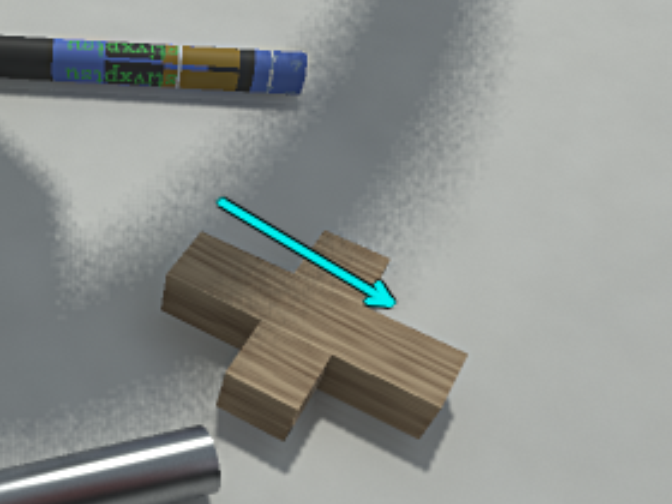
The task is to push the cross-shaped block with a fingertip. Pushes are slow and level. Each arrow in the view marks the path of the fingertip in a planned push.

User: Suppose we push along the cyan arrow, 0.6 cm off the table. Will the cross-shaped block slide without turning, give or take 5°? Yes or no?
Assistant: No
